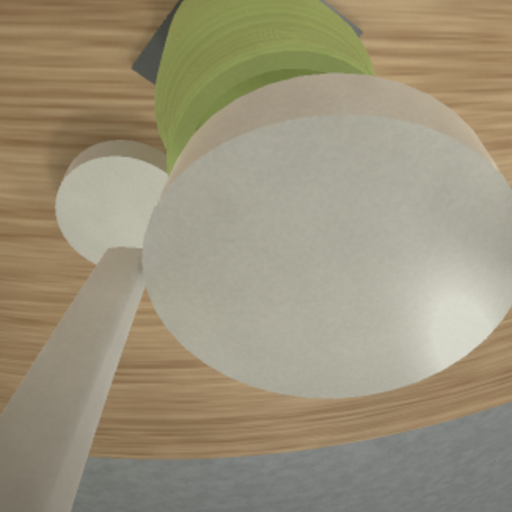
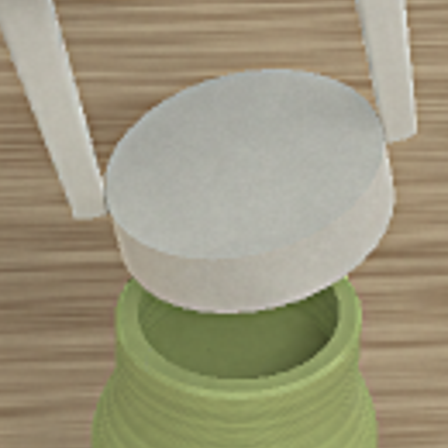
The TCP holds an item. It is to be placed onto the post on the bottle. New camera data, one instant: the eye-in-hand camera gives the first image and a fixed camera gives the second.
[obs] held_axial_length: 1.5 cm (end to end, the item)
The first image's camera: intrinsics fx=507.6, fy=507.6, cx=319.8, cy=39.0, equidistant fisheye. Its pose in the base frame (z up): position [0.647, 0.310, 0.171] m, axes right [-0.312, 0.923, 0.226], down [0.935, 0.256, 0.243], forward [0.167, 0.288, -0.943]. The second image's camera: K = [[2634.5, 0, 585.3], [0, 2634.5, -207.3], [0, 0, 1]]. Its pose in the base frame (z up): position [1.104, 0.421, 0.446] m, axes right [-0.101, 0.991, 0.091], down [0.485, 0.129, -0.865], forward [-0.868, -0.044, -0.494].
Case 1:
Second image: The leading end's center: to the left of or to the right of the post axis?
right

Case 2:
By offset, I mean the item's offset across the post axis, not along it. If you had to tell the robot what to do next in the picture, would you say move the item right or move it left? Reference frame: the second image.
I'd say move it left.
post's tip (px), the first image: (289, 164)
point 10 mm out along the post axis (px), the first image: (298, 188)

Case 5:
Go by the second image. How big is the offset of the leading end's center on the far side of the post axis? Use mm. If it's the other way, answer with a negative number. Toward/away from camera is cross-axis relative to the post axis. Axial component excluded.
0.4
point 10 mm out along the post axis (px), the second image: (240, 272)
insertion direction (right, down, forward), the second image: [-0.09, 0.86, 0.49]
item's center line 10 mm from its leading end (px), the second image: (248, 177)
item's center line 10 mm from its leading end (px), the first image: (336, 271)

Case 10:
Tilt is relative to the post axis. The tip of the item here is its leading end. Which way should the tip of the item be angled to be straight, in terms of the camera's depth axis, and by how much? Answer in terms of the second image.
Toward the camera, 3.0°

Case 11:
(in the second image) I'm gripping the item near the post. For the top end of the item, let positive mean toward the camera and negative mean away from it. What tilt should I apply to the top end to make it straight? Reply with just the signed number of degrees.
-3.0
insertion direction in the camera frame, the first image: [-0.23, -0.24, 0.94]
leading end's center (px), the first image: (333, 231)
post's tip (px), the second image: (239, 310)
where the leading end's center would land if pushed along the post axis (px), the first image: (303, 162)
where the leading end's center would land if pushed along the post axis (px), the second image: (253, 309)
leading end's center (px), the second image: (257, 214)
